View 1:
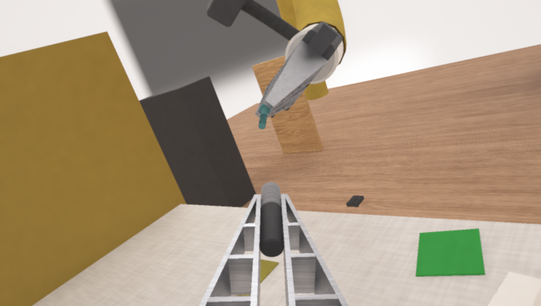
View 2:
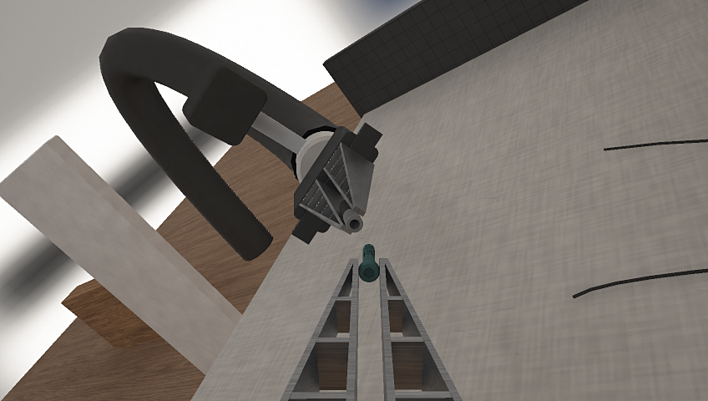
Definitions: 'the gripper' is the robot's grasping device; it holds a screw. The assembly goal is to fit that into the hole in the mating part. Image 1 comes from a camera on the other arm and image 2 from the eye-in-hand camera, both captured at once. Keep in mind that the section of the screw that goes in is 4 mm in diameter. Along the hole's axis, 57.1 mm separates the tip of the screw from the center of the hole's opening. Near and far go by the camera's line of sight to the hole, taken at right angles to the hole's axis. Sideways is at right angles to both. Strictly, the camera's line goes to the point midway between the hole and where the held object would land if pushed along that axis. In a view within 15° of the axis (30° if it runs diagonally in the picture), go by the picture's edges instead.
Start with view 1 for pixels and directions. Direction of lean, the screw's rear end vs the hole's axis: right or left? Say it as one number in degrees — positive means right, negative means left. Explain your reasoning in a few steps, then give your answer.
Leading end at (261, 126)
20 mm back along its center line: (264, 109)
If it were straight, that would be at (262, 113)
The difference has a component of 2.6 px right
At about 1.7 px/mm, that's 2.6 / 1.7 = 1.5 mm
Its rear end leans asin(1.5 / 20) = 4° that way, so its leading end points left
So: 4

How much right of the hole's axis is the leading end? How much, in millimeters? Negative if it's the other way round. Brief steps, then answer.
Leading end at (261, 126), hole at (270, 189)
Gap along the axis ≈ 57.1 mm
Pushed straight in, it lands at (260, 179)
Its miss has a component of 10.5 px left
Scale that way ≈ 2.44 px/mm
Offset = 10.5 / 2.44 = 4.3 mm
So: -4.3

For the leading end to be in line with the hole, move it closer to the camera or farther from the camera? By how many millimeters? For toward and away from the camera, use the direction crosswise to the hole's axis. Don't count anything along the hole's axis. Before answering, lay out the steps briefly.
View 1: leading end at (261, 126), hole at (270, 189)
View 2: leading end at (368, 249), hole at (354, 224)
Let g be the gap along the axis, d the offset away from view 1's camera, and s the offset to the right in view 1
s ≈ -4.3 mm
In view 1 it looks 34.3 mm out along the axis: 0.52 g - 0.85 d - 0.02 s = 34.3
In view 2 it looks 9.6 mm out along the axis: 0.28 g + 0.8 d + 0.53 s = 9.6
Solving: g = 57.3 mm, d = -5.2 mm
So: Farther, 5.2 mm

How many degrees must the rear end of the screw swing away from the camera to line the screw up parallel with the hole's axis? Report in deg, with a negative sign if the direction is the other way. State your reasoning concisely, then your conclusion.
Leading end at (261, 126)
20 mm back along its center line: (264, 109)
If it were straight, that would be at (262, 113)
The difference has a component of 3.7 px closer to the camera
At about 1.61 px/mm, that's 3.7 / 1.61 = 2.3 mm
Its rear end leans asin(2.3 / 20) = 7° that way, so its leading end points farther from the camera
So: 7
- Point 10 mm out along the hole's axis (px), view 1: (270, 177)
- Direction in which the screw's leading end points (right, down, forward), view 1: [-0.06, 0.53, -0.84]
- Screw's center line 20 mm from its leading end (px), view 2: (369, 269)
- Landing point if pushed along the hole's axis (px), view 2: (350, 210)
